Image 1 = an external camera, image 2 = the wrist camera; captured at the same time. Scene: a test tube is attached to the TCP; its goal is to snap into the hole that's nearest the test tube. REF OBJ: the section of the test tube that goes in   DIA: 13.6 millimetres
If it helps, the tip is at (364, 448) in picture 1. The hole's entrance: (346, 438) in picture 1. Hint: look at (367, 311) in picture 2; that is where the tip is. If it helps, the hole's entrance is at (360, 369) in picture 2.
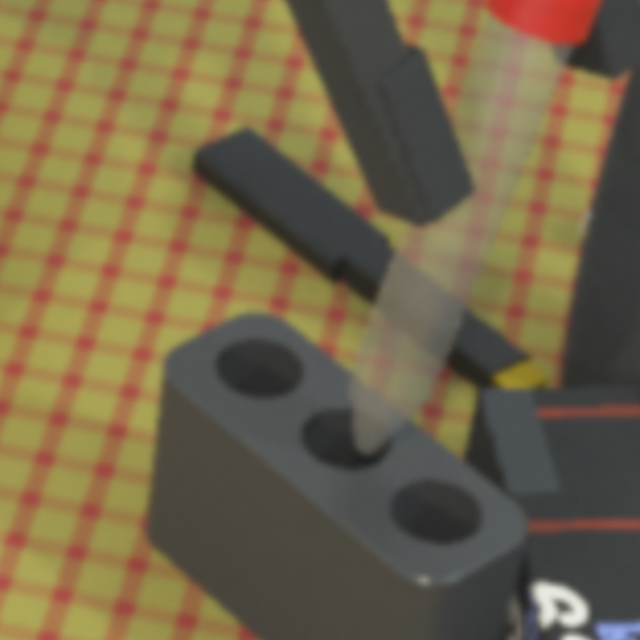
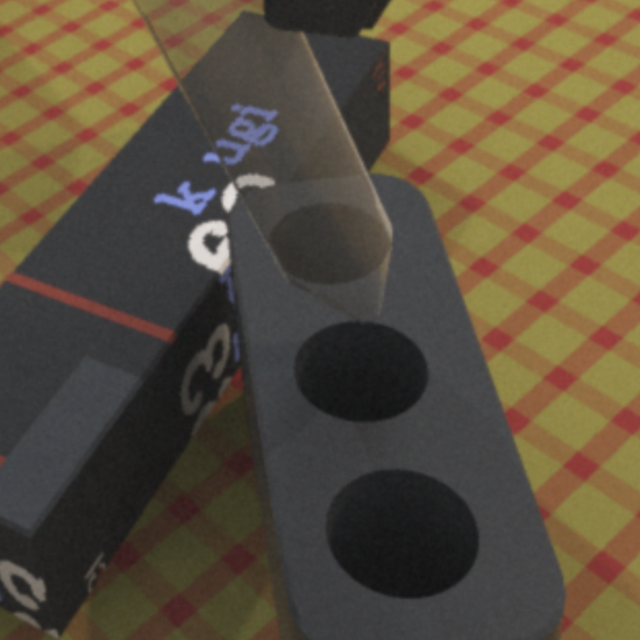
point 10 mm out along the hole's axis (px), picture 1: (354, 393)
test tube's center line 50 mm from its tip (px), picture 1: (470, 180)
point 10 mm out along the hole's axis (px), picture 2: (359, 310)
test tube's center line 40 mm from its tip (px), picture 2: (246, 71)
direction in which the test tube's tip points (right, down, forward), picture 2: [0.44, 0.71, 0.55]
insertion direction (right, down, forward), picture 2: [0.15, 0.79, 0.59]
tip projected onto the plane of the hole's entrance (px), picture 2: (367, 330)
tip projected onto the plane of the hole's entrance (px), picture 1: (361, 462)
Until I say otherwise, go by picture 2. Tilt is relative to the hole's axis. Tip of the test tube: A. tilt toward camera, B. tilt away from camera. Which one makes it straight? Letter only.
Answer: A
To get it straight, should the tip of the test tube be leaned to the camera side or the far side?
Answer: Lean it 4.3° to the camera side.
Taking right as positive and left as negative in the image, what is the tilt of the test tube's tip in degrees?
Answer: 17.1°
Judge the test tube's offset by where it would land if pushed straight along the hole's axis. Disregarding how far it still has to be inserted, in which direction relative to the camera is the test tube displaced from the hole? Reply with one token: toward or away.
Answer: away
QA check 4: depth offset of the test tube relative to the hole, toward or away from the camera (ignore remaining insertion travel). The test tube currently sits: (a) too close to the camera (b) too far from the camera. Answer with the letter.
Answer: b
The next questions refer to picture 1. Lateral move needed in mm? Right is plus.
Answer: -3.3 mm
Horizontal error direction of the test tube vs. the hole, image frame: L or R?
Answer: R
